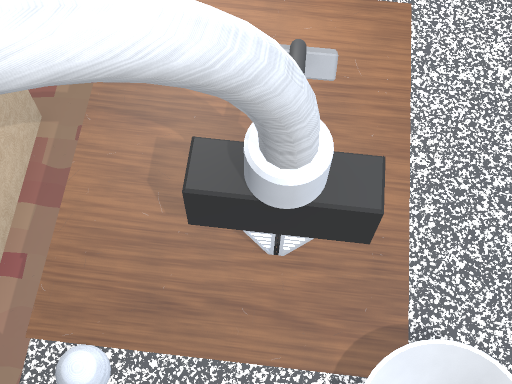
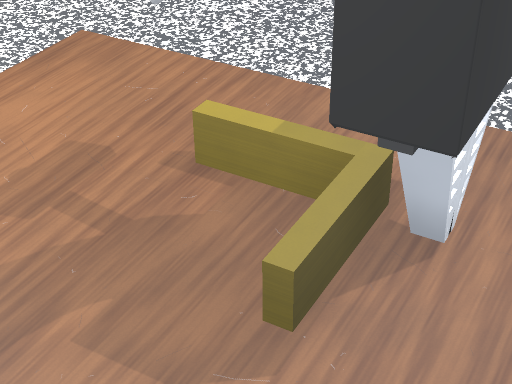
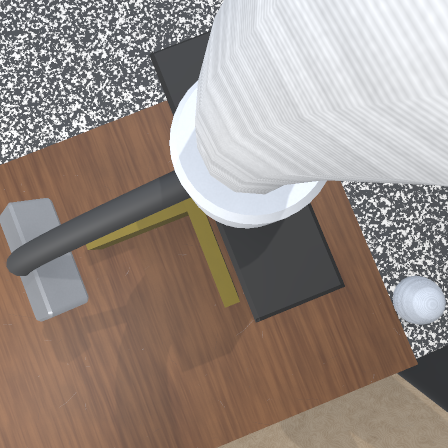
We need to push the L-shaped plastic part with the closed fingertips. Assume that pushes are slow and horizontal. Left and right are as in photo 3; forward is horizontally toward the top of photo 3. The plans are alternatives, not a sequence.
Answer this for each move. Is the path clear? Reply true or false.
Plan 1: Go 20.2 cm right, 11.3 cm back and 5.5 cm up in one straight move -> true
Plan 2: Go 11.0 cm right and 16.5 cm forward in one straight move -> false
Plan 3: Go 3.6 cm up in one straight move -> true
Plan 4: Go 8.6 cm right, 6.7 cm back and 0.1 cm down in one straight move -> true
